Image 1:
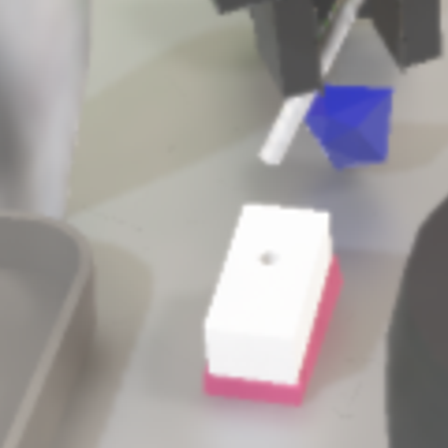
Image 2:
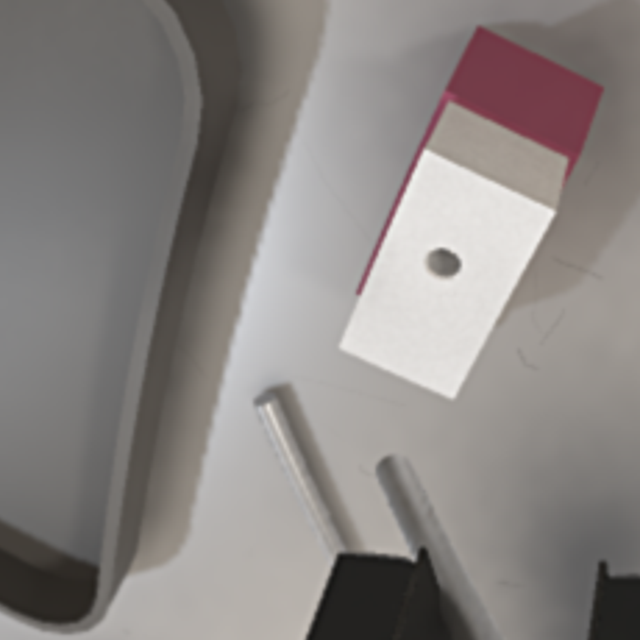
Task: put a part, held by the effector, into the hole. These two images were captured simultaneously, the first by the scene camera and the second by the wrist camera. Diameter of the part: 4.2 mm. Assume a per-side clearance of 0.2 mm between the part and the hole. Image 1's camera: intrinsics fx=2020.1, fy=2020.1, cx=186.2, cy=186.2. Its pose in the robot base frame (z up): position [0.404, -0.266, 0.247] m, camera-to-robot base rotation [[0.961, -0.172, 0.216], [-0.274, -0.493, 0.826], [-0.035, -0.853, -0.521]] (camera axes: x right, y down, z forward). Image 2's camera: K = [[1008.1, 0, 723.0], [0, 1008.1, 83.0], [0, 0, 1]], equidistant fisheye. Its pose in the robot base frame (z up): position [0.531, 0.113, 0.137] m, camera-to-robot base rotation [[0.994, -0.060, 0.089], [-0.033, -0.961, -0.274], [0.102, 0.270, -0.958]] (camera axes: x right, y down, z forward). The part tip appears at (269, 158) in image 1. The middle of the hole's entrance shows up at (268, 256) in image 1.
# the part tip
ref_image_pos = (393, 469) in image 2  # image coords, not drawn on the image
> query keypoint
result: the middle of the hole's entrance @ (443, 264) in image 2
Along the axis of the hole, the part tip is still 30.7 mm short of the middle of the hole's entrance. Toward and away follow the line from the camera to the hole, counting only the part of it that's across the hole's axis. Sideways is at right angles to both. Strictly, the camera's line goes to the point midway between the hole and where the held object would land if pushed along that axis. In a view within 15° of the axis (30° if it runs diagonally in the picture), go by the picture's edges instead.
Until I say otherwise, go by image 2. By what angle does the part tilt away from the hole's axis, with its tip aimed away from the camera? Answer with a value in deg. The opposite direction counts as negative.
19
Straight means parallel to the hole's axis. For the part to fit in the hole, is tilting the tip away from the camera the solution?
No
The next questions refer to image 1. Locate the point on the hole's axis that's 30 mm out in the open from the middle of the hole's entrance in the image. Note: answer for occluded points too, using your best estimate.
(260, 143)
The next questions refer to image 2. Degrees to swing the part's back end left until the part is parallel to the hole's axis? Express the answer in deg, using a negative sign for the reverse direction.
26
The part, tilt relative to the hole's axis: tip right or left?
left
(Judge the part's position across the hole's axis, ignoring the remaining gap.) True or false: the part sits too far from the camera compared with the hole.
True
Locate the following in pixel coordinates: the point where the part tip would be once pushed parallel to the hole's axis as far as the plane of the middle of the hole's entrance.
(450, 298)
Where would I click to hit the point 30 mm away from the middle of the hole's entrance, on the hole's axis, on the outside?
(383, 429)
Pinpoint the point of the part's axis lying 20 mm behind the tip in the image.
(454, 595)
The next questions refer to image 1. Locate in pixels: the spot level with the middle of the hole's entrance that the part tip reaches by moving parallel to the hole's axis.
(277, 274)
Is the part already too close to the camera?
Yes
